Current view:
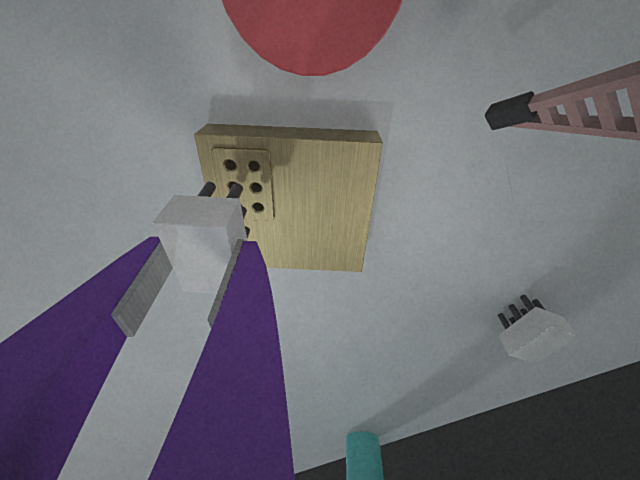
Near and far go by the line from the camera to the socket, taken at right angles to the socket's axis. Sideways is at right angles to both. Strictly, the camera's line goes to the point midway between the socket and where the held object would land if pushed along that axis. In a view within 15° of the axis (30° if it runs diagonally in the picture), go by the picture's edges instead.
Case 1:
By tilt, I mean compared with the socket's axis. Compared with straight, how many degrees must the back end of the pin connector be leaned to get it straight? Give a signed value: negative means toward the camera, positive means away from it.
-6°
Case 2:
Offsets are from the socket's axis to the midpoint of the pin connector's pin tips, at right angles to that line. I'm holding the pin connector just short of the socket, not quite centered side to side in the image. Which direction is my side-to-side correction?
Rightward.
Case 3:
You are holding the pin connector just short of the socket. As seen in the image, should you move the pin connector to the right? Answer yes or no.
Yes
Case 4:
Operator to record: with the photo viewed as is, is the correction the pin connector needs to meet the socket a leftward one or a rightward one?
Rightward
